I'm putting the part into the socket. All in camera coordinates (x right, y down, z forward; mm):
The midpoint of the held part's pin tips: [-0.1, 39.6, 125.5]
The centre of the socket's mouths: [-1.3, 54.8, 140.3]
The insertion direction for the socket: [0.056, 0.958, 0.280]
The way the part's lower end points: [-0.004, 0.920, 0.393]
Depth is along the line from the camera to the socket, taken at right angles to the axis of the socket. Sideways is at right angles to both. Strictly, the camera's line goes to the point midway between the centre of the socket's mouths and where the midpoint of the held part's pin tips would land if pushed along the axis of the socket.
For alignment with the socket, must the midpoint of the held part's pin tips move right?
no

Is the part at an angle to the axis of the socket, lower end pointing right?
no

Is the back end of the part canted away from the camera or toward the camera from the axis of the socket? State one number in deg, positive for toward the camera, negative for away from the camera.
7

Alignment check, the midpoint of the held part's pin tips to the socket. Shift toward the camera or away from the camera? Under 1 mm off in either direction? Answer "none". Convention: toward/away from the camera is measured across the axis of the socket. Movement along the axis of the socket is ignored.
away
